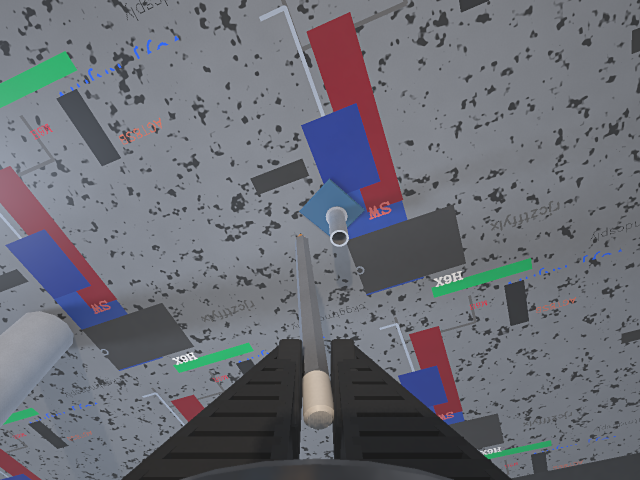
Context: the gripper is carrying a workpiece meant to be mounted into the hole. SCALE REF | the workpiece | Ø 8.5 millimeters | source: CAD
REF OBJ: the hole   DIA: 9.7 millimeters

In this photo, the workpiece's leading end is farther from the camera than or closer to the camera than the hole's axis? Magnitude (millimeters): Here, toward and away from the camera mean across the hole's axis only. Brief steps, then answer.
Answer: Leading end at (300, 233), hole at (339, 238)
Gap along the axis ≈ 0.2 mm
Pushed straight in, it lands at (300, 233)
Its miss has a component of 5.5 px closer to the camera
Scale that way ≈ 1.36 px/mm
Offset = 5.5 / 1.36 = 4.0 mm
=> Closer, 4.0 mm
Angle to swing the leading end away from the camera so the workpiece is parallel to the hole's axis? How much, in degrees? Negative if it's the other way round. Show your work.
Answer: If it were straight, the workpiece would be seen about 26° from end-on
It's seen about 20° from end-on
Its back end leans 26 - 20 = 6° closer to the camera, so its leading end points farther from the camera
=> -6
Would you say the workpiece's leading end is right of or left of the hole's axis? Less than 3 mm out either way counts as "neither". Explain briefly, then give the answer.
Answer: Leading end at (300, 233), hole at (339, 238)
Gap along the axis ≈ 0.2 mm
Pushed straight in, it lands at (300, 233)
Its miss has a component of 38.7 px left
Scale that way ≈ 1.52 px/mm
Offset = 38.7 / 1.52 = 25.5 mm
=> Left
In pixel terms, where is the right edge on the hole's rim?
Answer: (346, 238)
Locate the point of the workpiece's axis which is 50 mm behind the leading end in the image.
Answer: (303, 266)
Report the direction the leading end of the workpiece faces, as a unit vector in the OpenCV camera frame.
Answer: [-0.08, -0.36, 0.93]
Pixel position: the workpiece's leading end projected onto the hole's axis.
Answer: (339, 238)
